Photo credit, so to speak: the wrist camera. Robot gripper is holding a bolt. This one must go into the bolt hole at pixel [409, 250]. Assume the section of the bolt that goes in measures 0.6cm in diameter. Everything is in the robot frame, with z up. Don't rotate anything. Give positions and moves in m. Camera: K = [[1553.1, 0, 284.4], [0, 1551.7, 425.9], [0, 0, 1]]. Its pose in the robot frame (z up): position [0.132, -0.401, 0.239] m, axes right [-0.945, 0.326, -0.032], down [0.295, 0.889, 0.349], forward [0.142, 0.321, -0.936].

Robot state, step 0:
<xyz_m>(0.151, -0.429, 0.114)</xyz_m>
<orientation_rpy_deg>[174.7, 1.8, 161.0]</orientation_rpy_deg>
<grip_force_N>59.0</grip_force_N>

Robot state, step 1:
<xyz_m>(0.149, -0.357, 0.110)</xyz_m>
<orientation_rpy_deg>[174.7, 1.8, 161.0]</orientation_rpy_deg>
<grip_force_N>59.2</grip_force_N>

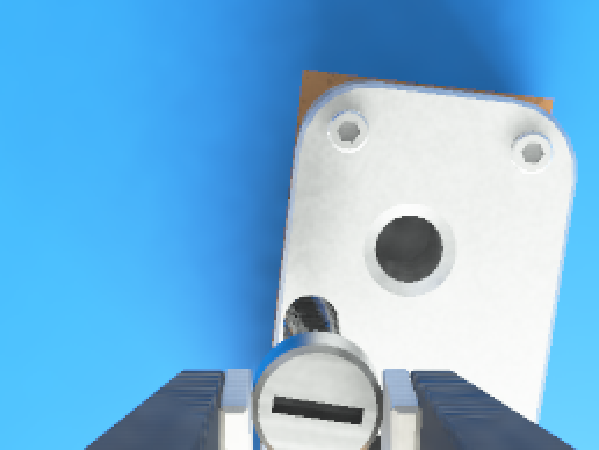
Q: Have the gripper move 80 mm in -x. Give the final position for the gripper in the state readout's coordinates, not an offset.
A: (0.069, -0.357, 0.110)
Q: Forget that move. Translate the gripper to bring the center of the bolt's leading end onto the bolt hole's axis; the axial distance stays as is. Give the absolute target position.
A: (0.137, -0.360, 0.109)
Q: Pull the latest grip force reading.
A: 59.2 N
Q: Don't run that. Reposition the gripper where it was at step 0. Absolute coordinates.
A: (0.151, -0.429, 0.114)
